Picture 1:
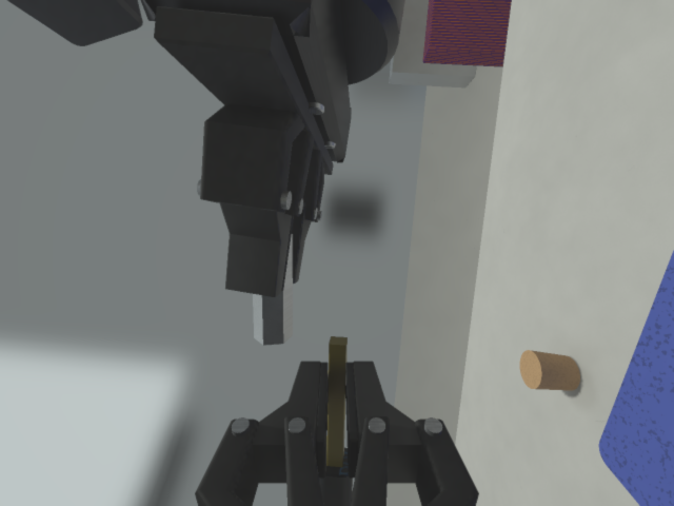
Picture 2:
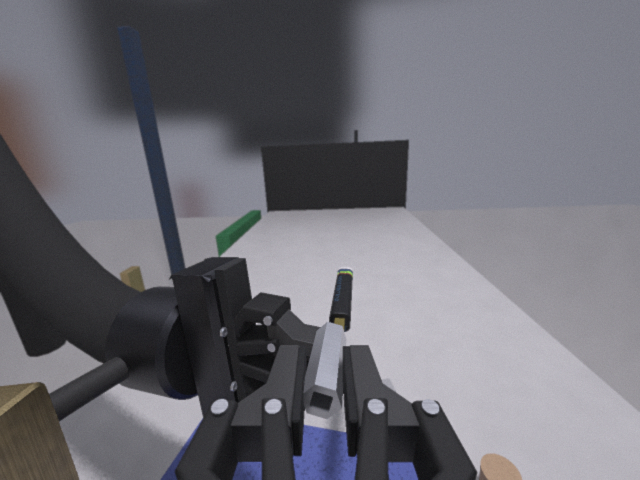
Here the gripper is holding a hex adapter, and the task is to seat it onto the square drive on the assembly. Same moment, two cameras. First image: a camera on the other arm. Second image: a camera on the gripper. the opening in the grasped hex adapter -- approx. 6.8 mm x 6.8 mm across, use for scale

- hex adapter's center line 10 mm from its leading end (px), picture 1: [273, 311]
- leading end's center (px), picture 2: [331, 334]
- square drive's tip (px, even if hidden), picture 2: [333, 379]
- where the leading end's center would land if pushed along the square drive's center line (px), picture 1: [273, 337]
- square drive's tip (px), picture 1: [338, 340]

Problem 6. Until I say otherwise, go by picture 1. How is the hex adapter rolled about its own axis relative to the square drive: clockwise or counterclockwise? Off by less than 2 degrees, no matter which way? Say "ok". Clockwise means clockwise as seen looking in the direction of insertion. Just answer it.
clockwise

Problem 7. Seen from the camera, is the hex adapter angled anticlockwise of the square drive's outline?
No
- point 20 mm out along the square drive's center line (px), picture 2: [329, 414]
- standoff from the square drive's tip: 0.1 mm
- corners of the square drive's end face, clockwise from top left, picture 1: [330, 336], [347, 337], [346, 345], [328, 344]

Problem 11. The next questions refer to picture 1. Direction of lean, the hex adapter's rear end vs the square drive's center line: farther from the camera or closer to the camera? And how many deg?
0.0 degrees
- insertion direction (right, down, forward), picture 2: [0.13, -0.25, 0.96]
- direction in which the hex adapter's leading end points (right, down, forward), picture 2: [0.13, -0.25, 0.96]
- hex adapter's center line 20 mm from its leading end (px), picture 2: [326, 364]
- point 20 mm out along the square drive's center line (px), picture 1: [339, 287]
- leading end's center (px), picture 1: [273, 337]
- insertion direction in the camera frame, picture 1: [-0.02, 0.98, 0.18]
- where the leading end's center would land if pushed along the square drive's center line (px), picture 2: [331, 334]

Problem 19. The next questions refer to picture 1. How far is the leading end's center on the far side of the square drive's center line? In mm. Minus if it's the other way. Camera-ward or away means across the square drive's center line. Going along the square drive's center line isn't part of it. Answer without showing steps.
+3.7

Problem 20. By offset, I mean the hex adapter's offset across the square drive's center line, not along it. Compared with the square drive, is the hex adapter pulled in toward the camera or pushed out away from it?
Pushed out
